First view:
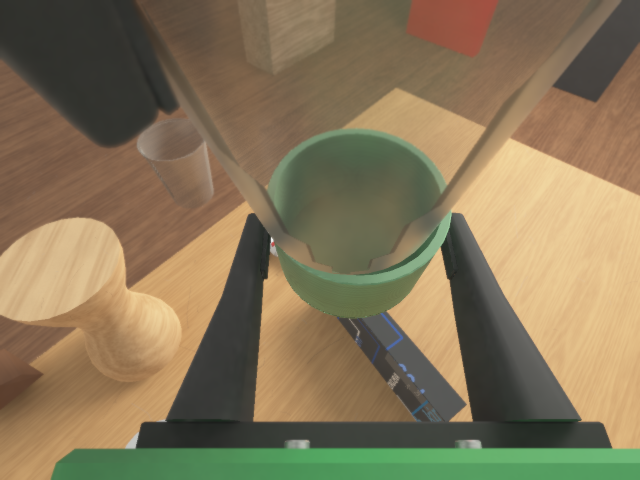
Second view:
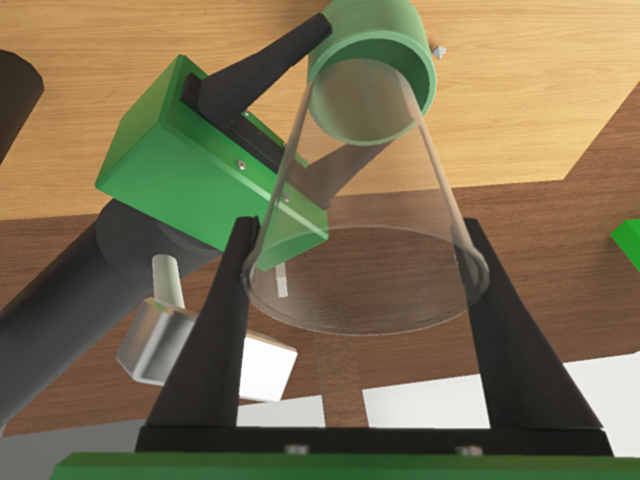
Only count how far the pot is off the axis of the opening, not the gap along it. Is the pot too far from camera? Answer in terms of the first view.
No
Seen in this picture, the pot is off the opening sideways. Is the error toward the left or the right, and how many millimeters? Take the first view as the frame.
Toward the left, 3.1 mm
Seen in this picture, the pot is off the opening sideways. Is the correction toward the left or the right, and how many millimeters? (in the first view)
Toward the right, 3.1 mm
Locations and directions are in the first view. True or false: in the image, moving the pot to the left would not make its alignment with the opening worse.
False
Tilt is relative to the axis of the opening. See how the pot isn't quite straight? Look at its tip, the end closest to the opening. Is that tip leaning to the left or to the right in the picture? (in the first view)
Right
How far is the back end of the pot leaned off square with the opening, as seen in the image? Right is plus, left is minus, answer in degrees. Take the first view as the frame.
-2°
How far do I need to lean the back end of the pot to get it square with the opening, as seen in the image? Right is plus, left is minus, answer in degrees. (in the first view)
2°
